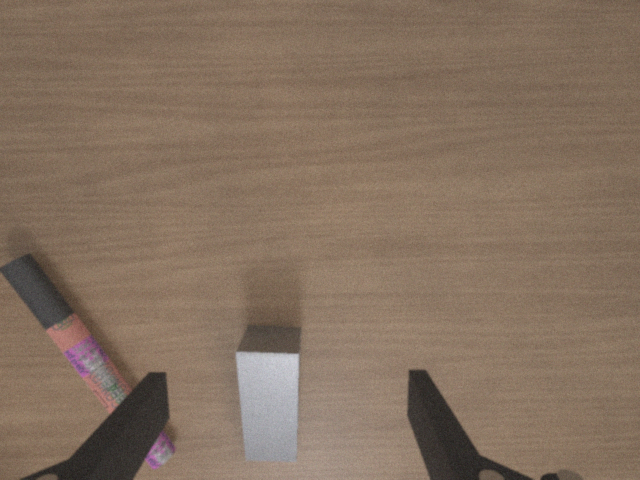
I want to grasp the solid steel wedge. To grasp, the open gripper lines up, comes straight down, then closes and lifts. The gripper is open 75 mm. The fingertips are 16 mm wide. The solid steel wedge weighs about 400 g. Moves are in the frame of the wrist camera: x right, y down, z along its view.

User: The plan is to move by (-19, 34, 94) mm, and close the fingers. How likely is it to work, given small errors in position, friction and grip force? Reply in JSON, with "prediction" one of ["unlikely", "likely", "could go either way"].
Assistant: {"prediction": "likely"}

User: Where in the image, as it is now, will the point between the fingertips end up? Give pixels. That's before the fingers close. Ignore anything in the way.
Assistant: (267, 390)
